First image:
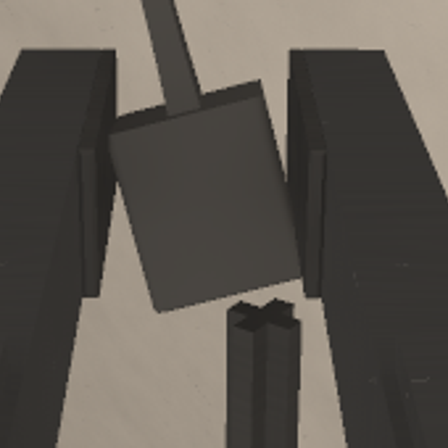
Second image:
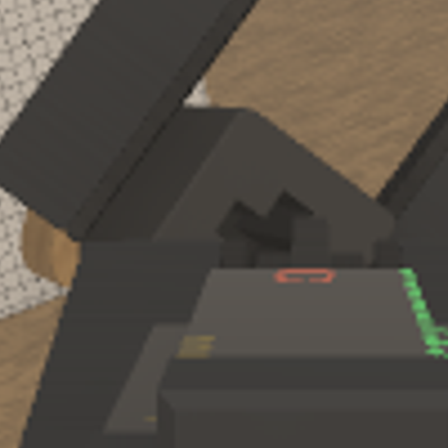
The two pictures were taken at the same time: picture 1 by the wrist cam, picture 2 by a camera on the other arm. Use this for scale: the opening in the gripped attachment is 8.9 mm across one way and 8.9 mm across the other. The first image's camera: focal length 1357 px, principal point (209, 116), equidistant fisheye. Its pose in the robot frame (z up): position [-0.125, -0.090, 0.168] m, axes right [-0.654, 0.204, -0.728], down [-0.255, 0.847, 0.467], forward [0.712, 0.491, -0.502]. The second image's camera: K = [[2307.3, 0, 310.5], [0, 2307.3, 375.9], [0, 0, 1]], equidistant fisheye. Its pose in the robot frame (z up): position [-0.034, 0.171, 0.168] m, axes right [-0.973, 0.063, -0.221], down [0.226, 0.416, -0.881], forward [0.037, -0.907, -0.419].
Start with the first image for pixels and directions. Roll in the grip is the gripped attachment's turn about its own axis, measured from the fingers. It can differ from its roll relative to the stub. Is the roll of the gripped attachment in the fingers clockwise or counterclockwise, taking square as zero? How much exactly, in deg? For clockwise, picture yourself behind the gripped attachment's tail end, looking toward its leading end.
Clockwise, 2 degrees

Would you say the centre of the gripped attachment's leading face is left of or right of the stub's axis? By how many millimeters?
Left, 3.6 mm

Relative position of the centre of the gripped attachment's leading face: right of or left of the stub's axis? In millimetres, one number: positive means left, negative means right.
+3.6

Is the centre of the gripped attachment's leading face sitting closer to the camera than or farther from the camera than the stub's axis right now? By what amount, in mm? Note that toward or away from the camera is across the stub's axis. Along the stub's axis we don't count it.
Farther, 0.7 mm

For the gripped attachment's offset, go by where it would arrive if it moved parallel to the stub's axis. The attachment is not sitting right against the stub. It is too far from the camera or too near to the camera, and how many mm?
Too far from the camera, by 0.7 mm.

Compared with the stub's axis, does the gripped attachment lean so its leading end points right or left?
Right

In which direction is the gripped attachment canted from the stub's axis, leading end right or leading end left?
Right

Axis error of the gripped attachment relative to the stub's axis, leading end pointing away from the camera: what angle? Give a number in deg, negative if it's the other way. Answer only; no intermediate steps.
-12
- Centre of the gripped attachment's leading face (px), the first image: (232, 277)
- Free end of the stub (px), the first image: (264, 314)
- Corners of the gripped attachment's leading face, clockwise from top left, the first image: (162, 276), (302, 241), (309, 277), (153, 315)
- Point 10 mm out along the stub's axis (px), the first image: (266, 232)
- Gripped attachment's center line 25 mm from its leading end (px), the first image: (172, 56)
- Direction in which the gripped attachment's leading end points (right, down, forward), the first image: [0.26, 0.96, 0.12]
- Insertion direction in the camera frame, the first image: [0.00, 0.94, 0.33]
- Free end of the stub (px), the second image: (311, 269)
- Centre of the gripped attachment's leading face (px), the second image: (268, 246)
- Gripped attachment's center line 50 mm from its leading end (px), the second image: (113, 207)
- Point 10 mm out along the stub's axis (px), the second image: (311, 256)
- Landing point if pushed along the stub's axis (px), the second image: (267, 252)
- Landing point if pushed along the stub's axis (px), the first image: (231, 311)
